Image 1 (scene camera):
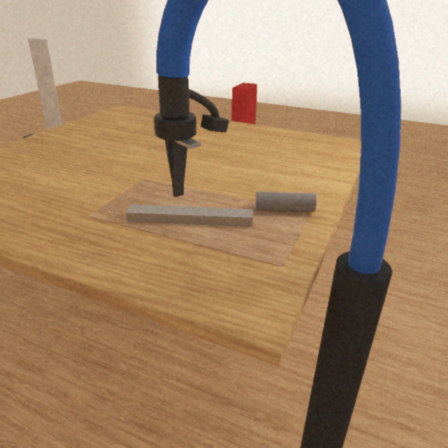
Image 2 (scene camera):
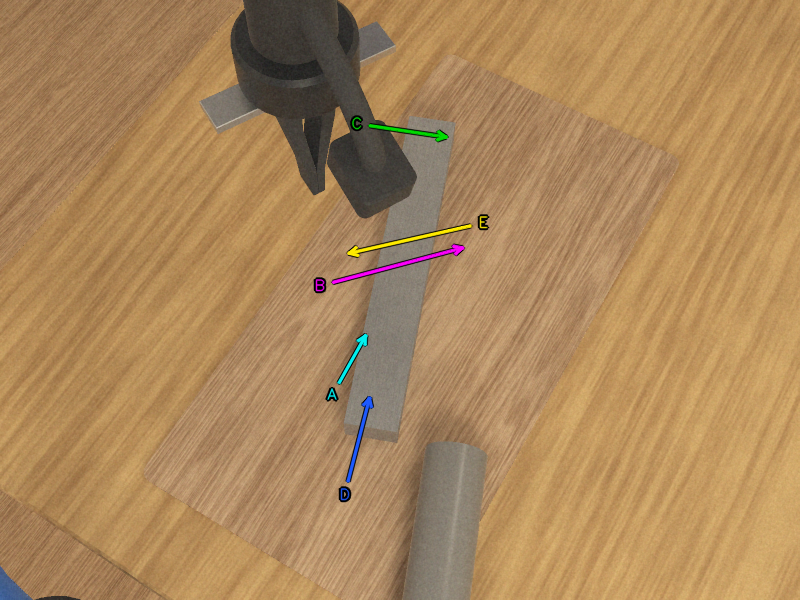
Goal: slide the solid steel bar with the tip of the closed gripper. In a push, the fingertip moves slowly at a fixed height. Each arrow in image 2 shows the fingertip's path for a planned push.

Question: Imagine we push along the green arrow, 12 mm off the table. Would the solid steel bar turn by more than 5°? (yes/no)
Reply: yes
